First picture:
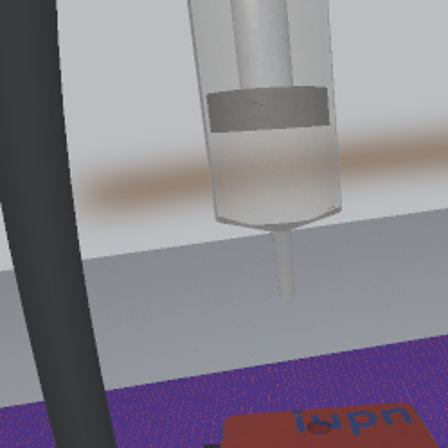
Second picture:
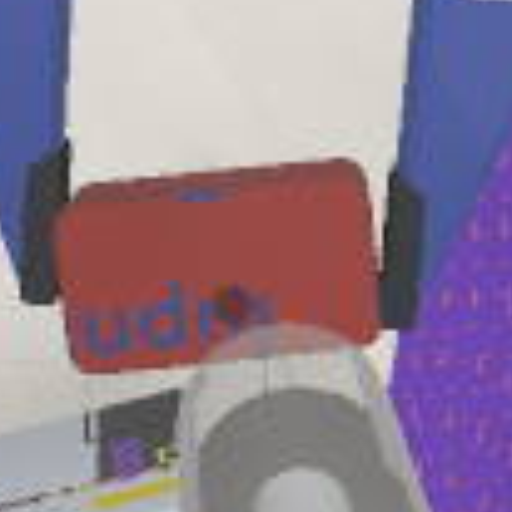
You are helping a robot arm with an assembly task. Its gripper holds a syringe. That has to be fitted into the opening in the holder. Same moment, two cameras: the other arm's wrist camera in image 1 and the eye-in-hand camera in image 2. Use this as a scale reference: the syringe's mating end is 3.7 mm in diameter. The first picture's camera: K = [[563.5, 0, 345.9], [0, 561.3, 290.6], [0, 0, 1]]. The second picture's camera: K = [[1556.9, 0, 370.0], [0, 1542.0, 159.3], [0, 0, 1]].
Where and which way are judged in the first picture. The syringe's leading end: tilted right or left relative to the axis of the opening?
right
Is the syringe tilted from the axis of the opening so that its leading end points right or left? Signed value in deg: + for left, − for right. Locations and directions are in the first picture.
-5
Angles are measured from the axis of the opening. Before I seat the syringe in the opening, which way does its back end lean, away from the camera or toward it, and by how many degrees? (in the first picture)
Away from the camera, by 3 degrees.
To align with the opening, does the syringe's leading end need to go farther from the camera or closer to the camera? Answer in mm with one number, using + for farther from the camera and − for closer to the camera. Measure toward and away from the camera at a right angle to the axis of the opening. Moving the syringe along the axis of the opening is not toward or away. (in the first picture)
+0.9
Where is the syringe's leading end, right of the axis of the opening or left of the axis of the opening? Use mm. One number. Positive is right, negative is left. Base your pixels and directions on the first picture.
-6.3
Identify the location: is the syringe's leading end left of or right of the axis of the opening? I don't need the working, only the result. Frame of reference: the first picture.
left
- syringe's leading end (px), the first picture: (287, 296)
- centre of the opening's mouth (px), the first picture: (319, 427)
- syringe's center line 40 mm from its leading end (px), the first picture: (265, 67)
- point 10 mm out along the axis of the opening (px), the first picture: (320, 383)
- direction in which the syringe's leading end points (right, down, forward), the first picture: [0.06, 0.96, 0.28]
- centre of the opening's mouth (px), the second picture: (231, 305)
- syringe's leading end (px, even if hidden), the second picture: (275, 369)
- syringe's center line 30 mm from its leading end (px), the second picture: (296, 484)
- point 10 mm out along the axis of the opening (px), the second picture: (227, 327)
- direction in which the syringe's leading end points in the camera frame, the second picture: [-0.12, -0.24, 0.96]
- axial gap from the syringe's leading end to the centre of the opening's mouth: 28.7 mm
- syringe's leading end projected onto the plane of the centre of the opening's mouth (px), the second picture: (279, 299)
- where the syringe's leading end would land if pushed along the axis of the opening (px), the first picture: (288, 430)
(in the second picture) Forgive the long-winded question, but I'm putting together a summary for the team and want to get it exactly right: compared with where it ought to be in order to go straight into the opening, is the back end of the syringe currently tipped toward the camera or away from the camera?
Away
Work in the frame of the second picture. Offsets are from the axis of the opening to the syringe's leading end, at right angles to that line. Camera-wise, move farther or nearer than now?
Farther
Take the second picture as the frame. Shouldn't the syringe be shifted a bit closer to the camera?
No
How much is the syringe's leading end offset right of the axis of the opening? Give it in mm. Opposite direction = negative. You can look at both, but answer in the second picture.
+6.2
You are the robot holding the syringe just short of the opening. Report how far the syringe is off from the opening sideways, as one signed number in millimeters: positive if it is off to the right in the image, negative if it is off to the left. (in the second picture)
+6.2 mm
